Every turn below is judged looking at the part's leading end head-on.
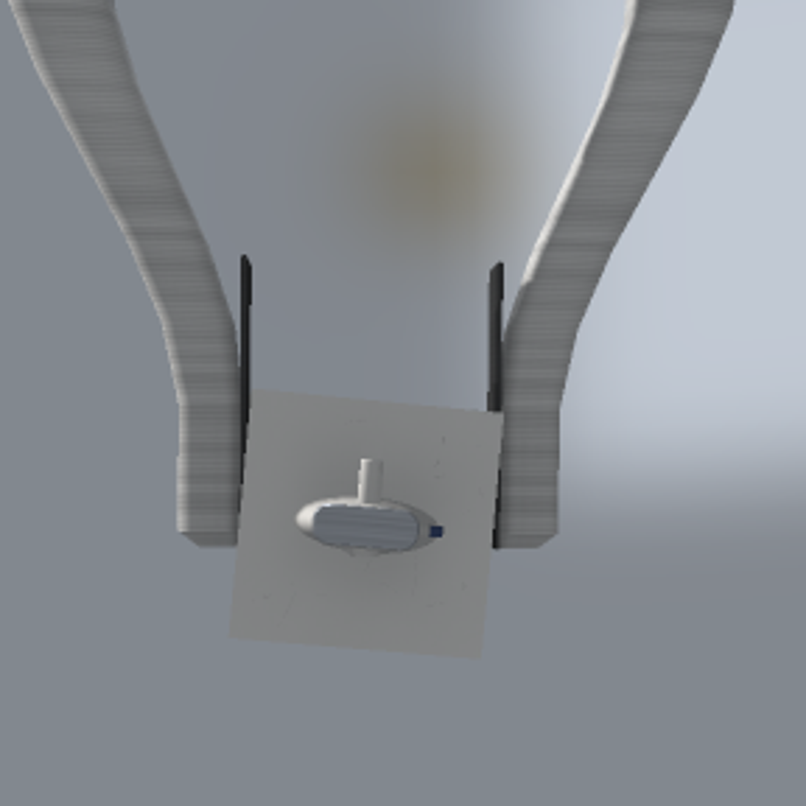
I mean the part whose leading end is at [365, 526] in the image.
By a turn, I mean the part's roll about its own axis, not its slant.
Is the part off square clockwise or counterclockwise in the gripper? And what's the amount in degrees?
5° clockwise
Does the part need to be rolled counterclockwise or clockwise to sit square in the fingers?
counterclockwise
